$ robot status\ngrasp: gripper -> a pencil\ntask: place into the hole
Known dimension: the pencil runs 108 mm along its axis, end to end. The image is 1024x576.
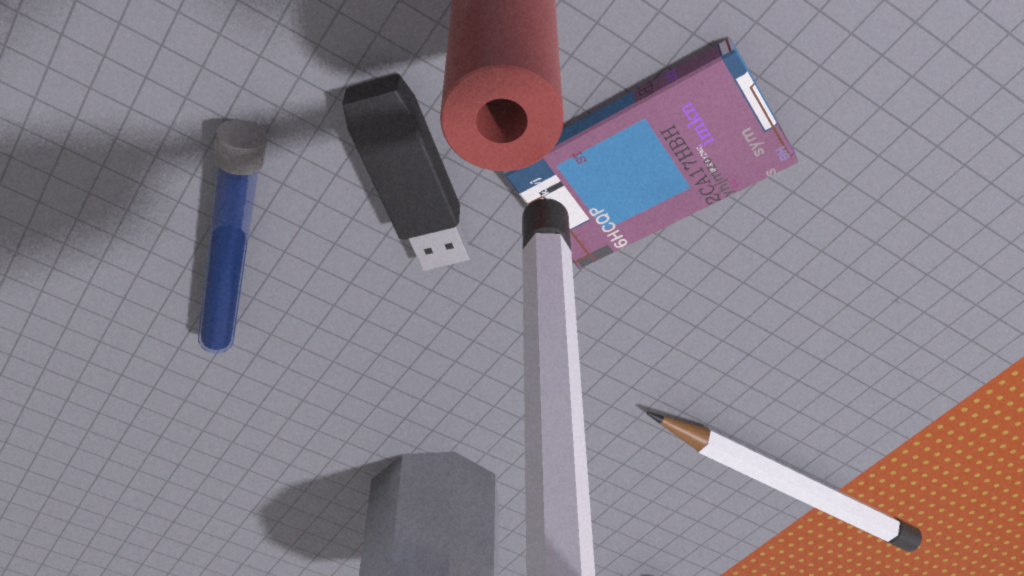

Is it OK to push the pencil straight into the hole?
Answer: Not yet. Swing the pencil's tail end 2.2° farther from the camera, pivoting on its leading end. Move the pencil 7.3 mm left and 18.1 mm closer to the camera. Then push it straight in.

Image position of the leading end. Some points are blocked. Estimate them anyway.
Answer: (545, 214)

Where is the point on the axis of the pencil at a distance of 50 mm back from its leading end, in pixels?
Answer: (554, 417)

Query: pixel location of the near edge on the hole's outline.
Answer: (501, 98)

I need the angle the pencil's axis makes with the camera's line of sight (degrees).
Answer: 34.7°

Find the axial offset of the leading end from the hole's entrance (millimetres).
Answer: 2.2 mm

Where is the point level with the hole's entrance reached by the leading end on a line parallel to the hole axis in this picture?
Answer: (544, 207)

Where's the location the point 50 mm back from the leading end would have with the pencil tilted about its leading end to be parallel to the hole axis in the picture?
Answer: (553, 426)

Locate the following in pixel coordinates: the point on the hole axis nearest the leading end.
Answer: (501, 128)
